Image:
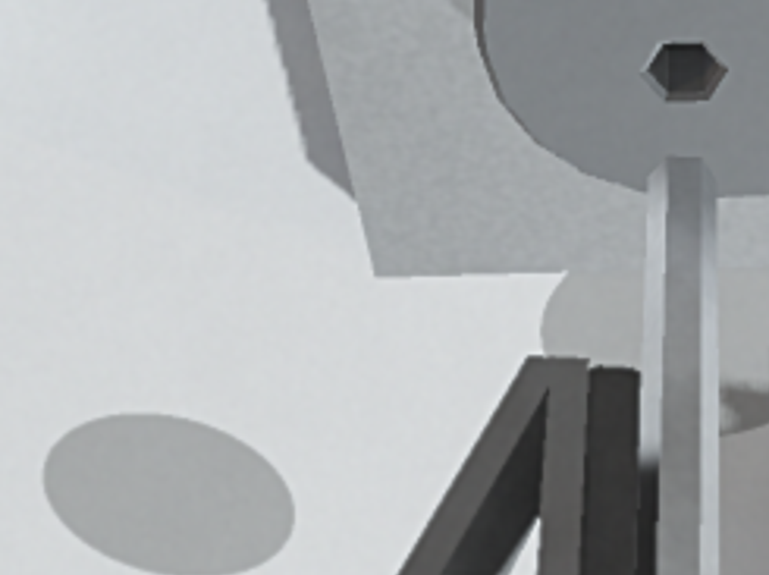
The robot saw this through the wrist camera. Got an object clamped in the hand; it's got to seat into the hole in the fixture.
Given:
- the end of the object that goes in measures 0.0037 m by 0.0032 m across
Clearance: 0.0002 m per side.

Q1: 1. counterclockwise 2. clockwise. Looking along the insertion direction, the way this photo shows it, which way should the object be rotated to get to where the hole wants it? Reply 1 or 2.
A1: 1
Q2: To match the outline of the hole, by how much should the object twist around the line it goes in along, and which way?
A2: Anticlockwise, 8°.
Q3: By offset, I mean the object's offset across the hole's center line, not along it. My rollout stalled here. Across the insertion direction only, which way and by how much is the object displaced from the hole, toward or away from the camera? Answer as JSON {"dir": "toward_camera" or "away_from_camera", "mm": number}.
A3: {"dir": "away_from_camera", "mm": 1.1}
